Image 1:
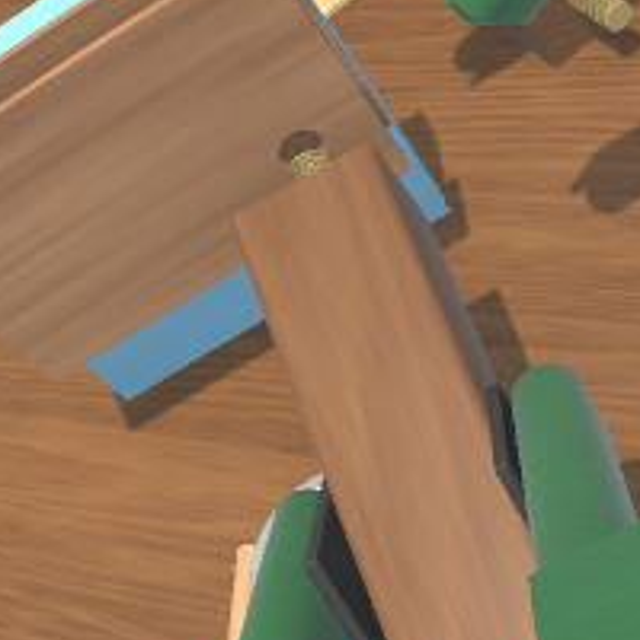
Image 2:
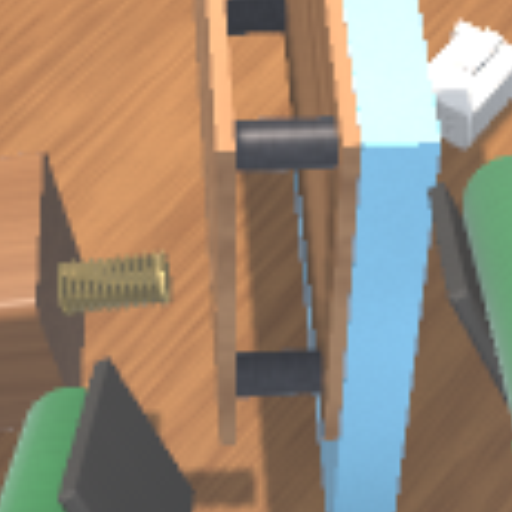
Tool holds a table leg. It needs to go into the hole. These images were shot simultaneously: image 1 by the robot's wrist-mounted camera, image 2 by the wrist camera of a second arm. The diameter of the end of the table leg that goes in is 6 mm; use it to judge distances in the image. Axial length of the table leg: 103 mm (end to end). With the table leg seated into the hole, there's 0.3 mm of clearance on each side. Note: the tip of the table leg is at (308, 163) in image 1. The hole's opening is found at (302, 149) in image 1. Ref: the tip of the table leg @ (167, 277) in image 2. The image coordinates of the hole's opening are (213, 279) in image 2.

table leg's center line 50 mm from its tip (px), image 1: (421, 444)
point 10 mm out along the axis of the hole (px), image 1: (319, 190)
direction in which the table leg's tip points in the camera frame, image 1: [-0.34, -0.83, 0.45]
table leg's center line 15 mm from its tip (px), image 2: (31, 292)
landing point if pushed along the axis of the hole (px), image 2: (213, 275)
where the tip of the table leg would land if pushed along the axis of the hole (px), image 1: (300, 143)
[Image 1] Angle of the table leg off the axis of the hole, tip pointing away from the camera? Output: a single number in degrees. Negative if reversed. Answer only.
-8.5
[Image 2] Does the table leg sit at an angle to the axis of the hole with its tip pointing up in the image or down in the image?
up
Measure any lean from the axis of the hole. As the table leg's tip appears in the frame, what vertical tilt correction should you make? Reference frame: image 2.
Tip tilted down
